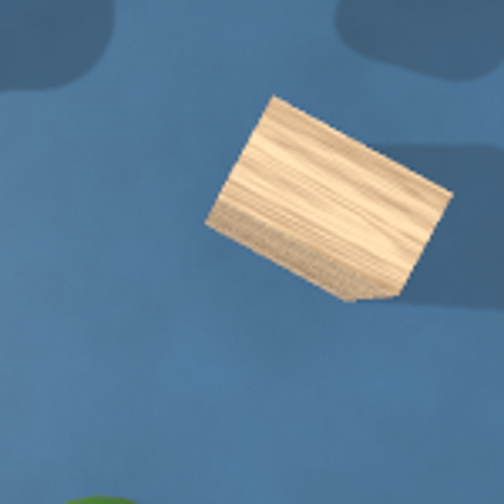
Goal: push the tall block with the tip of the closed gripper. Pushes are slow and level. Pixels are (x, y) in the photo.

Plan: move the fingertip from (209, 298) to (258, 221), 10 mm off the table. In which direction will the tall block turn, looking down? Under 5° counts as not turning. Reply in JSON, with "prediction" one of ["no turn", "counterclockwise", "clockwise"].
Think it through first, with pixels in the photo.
In the photo, it goes mostly up.
The center of mass is at (313, 210). Projected to the push's height, it's at (298, 221).
The push's line passes left of the center of mass.
Pushing up, left of the center of mass, turns it clockwise.
Answer: {"prediction": "clockwise"}
